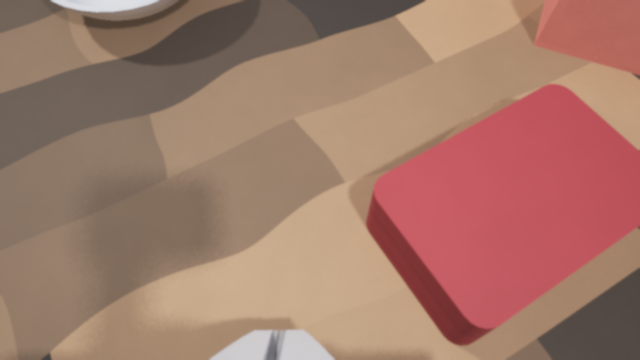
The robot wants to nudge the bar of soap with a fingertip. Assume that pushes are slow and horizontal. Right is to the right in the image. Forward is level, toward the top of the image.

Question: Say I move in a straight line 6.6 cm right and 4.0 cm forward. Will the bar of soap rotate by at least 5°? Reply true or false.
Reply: false

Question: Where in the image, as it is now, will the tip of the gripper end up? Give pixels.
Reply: (481, 224)

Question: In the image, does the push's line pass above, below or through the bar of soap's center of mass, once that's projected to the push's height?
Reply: Through it

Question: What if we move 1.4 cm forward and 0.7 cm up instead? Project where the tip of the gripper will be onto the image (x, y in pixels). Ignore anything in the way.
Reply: (278, 295)

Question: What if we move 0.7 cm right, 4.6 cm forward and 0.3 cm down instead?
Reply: (305, 212)
